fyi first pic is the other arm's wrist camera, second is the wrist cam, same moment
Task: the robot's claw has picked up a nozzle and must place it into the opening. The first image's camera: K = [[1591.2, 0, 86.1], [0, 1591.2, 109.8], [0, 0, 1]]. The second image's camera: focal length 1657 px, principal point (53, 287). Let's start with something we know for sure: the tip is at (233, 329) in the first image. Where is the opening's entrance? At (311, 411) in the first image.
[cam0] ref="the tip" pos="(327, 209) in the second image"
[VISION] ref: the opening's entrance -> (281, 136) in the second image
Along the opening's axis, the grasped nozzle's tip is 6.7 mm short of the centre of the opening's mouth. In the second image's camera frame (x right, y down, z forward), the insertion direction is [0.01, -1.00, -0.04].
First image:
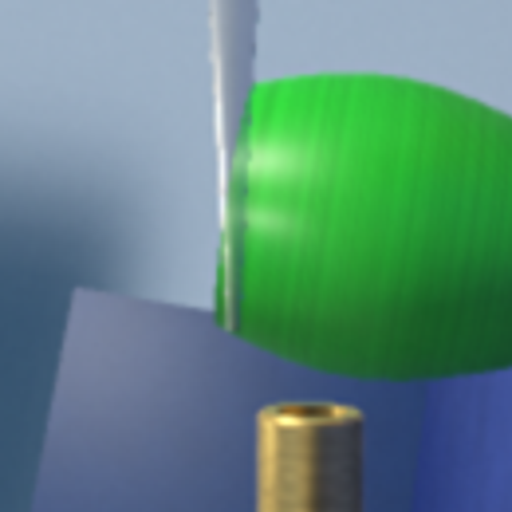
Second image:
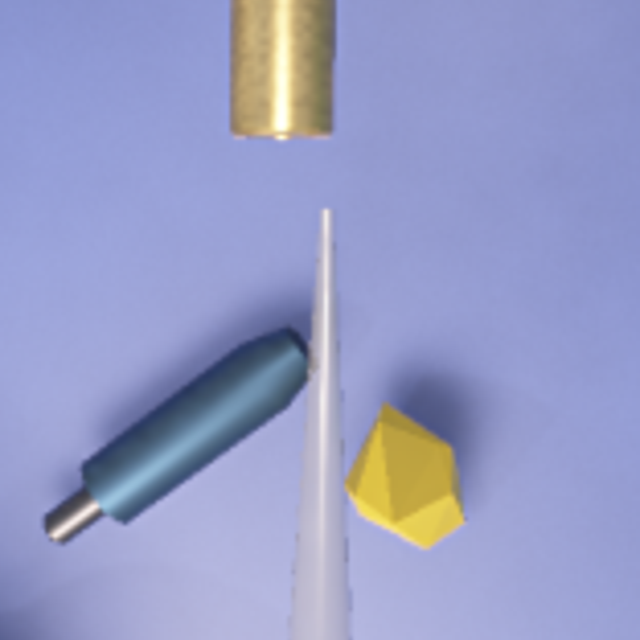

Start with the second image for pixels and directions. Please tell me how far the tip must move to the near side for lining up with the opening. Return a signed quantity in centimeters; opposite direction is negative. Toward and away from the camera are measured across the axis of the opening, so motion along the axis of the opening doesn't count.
-0.80
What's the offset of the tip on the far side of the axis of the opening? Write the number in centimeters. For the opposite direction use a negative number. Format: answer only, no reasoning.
-0.80
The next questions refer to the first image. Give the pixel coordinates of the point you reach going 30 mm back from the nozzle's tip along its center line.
(233, 15)
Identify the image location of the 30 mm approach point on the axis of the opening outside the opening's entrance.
(310, 84)
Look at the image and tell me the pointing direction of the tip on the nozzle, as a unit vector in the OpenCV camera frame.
[0.00, 1.00, -0.01]
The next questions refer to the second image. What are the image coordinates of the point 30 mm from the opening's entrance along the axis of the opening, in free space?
(276, 461)
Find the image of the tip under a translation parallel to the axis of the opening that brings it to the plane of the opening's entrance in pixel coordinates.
(328, 132)
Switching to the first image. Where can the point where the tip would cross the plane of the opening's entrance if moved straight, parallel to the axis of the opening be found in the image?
(233, 399)
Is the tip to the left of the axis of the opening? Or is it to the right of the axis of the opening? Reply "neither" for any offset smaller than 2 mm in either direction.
left
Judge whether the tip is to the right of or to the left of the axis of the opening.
left
